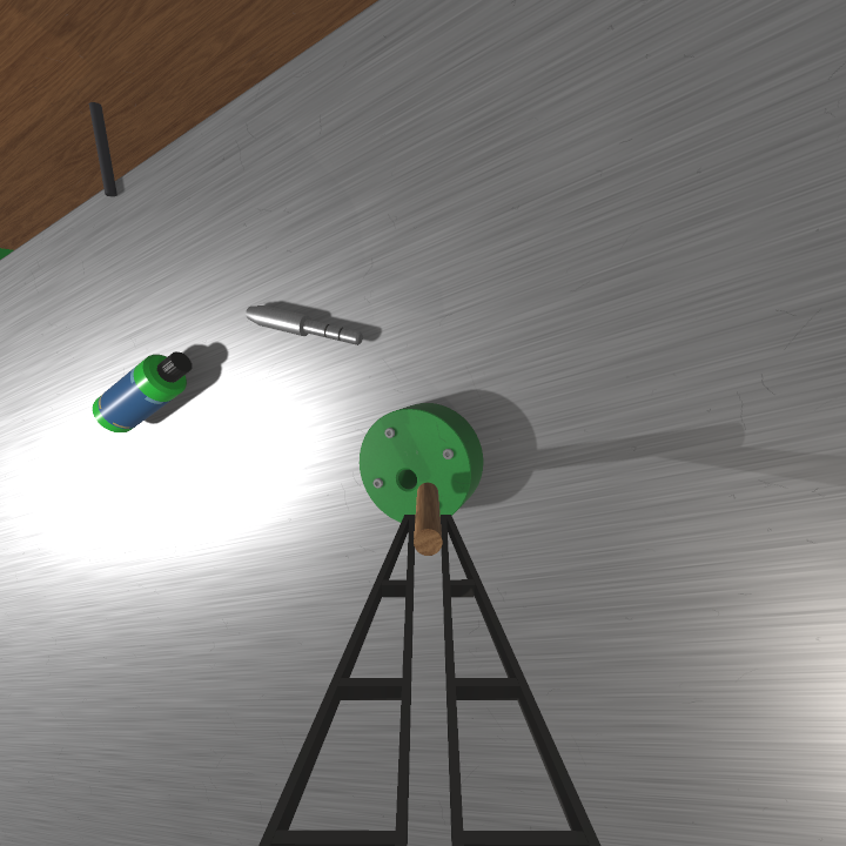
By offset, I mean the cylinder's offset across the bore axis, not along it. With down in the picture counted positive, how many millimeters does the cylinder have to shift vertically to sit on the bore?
-2 mm

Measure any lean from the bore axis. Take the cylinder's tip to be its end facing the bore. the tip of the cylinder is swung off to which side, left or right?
left

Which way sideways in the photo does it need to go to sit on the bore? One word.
left

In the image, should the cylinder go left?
Yes

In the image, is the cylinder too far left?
No
